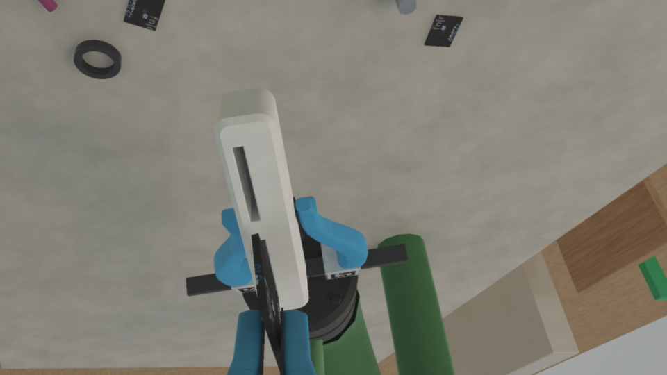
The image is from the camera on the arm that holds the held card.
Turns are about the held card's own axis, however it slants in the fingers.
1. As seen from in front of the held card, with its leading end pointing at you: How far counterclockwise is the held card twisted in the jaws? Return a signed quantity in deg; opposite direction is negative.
-15.1
